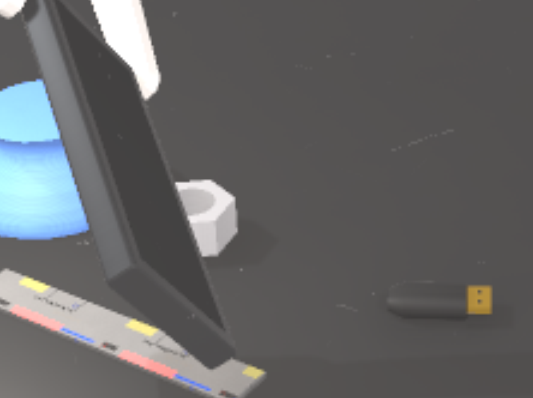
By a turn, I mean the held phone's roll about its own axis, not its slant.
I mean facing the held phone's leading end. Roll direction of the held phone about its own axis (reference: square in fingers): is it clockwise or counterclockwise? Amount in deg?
11° clockwise

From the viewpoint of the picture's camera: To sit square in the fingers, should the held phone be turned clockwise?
no
